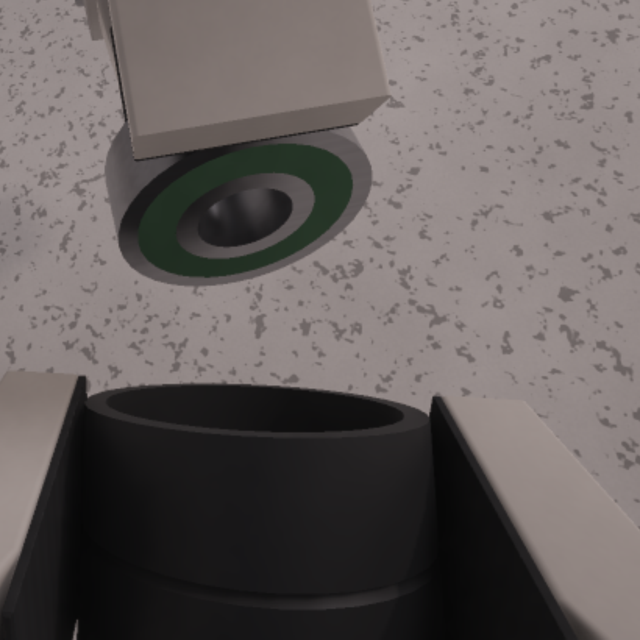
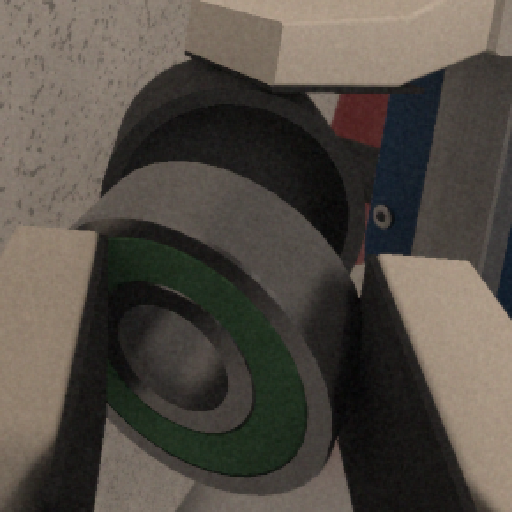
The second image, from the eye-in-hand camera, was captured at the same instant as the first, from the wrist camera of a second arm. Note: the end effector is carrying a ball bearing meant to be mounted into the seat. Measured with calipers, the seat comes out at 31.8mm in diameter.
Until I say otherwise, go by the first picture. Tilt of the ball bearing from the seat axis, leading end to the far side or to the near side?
Near side

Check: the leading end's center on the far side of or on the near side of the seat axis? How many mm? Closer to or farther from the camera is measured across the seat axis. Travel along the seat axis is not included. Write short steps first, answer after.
The first picture: leading end at (245, 219), seat at (248, 403)
The second picture: leading end at (216, 291), seat at (229, 215)
Let g be the gap along the axis, d the offset away from the first picture's camera, and s the offset to the right in the first picture
s ≈ 0.0 mm
In the first picture it looks 21.2 mm out along the axis: 0.99 g + 0.14 d = 21.2
In the second picture it looks -2.6 mm across the axis (right is positive): -0.94 d + 0.34 s = -2.6
Solving: g = 21.0 mm, d = 2.8 mm
Final answer: Far side, 2.8 mm

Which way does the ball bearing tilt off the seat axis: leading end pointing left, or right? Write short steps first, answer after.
Leading end at (245, 219)
10 mm back along its center line: (222, 158)
If it were straight, that would be at (243, 140)
The difference has a component of 22.0 px left
At about 7.88 px/mm, that's 22.0 / 7.88 = 2.8 mm
Its rear end leans asin(2.8 / 10) = 16° that way, so its leading end points right
Final answer: Right
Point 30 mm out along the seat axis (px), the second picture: (249, 347)
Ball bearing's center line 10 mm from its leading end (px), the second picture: (173, 354)
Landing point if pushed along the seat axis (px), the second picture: (209, 211)
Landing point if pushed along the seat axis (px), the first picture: (248, 399)
